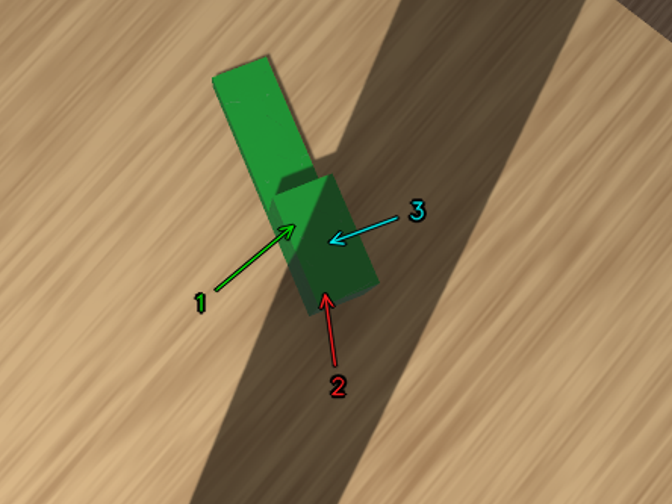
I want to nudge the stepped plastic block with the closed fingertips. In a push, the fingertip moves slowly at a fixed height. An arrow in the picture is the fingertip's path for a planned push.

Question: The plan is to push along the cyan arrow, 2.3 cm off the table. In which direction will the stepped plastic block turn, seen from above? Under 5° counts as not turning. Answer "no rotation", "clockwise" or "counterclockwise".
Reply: clockwise
